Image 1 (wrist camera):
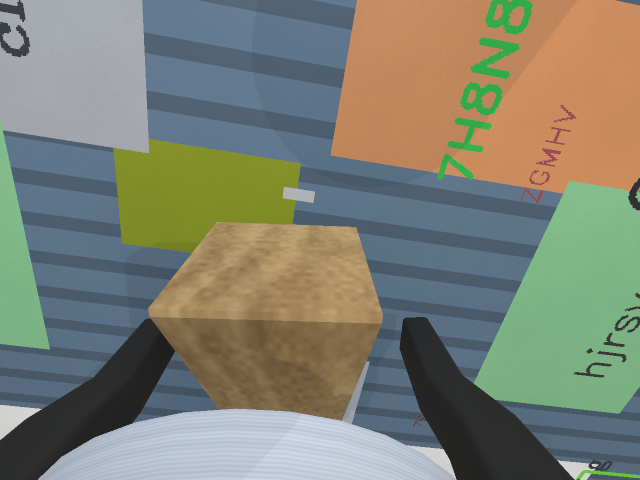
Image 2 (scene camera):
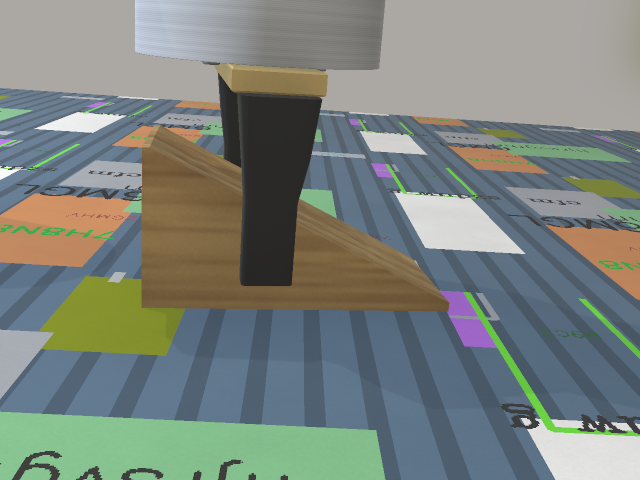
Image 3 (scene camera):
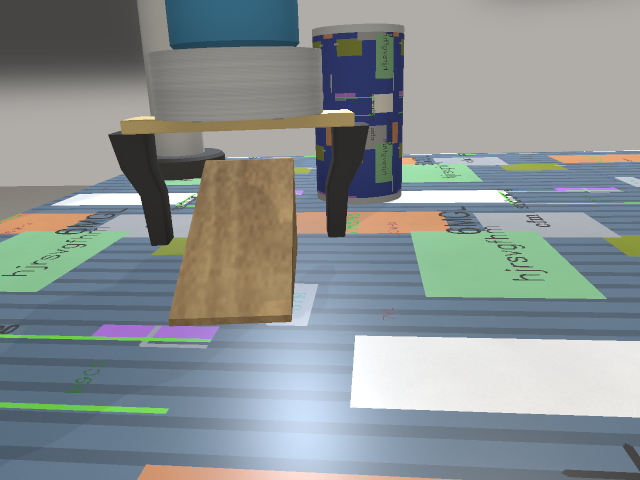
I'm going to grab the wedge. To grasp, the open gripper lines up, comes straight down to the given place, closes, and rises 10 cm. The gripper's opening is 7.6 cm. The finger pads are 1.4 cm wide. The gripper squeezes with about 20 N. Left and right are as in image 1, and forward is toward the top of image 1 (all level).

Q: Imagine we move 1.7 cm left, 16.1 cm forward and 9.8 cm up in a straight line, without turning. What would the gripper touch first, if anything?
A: Nothing
